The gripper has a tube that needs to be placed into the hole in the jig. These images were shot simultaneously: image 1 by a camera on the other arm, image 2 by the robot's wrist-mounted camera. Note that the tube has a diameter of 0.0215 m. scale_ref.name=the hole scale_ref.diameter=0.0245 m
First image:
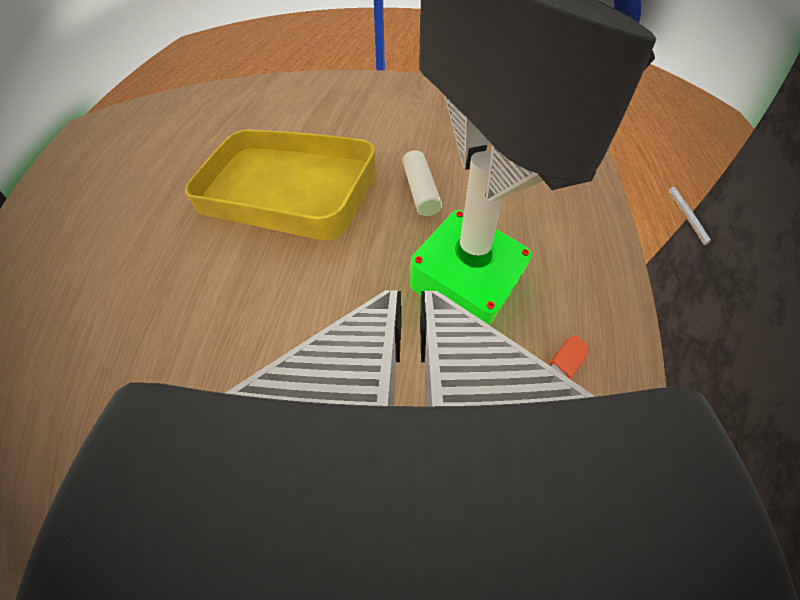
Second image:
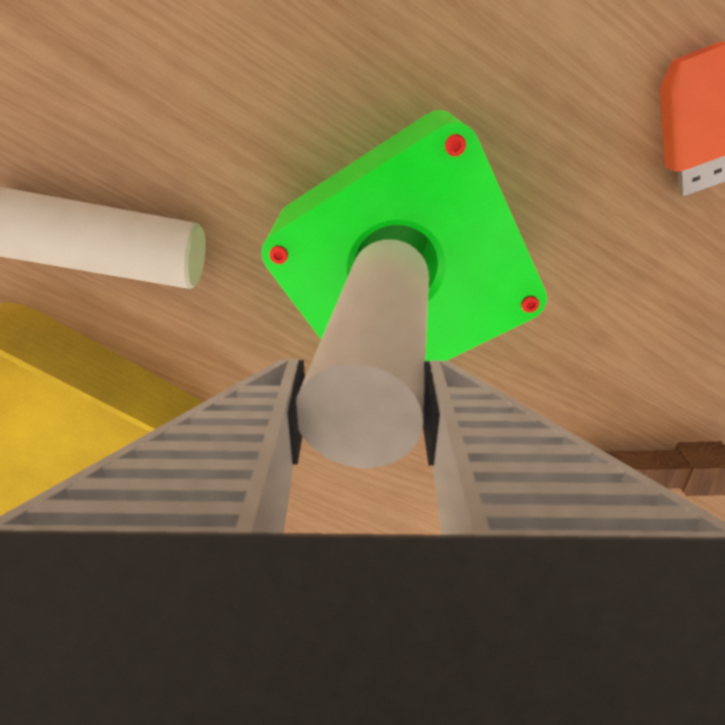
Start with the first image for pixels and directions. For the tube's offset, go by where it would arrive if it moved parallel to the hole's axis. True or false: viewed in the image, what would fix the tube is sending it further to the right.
True

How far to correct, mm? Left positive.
-1.3 mm

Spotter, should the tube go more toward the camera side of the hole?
Yes

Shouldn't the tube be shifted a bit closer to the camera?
Yes

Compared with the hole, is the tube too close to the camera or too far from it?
Too far

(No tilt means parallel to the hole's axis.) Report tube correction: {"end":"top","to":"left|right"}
{"end":"top","to":"right"}

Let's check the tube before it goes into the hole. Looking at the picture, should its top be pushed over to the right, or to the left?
Right

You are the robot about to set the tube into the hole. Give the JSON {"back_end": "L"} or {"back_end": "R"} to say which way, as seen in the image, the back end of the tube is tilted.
{"back_end": "L"}

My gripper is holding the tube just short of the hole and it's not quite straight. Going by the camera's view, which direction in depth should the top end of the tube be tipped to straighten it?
Toward the camera

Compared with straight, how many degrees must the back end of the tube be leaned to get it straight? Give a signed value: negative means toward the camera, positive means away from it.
-6°
